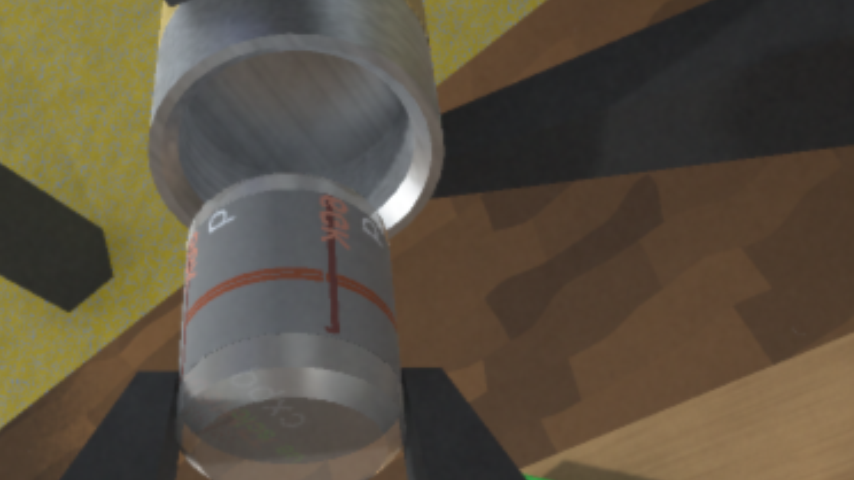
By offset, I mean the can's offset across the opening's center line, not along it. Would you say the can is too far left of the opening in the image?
Yes
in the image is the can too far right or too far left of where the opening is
too far left
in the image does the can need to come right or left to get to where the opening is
right
